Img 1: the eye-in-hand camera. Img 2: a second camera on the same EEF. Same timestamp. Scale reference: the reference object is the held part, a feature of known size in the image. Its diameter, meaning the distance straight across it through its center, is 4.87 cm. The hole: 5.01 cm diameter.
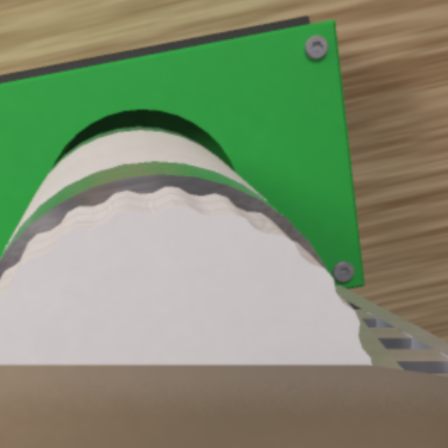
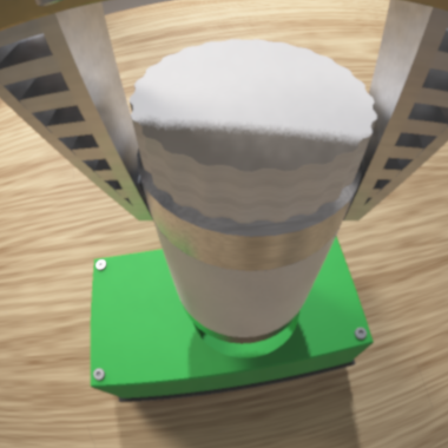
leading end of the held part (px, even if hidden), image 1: (139, 237)
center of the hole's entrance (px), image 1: (143, 210)
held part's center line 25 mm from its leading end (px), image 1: (145, 268)
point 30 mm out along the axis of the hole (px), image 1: (141, 238)
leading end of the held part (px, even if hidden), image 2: (242, 284)
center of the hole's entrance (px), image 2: (244, 304)
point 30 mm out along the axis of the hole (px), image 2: (242, 273)
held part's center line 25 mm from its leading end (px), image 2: (244, 250)
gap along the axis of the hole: 24.0 mm
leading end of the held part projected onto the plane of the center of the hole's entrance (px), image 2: (244, 306)
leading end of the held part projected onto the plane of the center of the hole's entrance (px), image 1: (141, 215)
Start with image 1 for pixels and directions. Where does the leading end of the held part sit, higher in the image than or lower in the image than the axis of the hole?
lower
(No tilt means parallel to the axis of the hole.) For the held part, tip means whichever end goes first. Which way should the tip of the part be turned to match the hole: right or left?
Right
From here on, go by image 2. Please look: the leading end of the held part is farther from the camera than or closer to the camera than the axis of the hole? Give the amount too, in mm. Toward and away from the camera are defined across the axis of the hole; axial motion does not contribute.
1.3 mm closer
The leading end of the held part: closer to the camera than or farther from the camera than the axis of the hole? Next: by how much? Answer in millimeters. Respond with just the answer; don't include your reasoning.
1.3 mm closer
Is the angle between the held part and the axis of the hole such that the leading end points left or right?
left
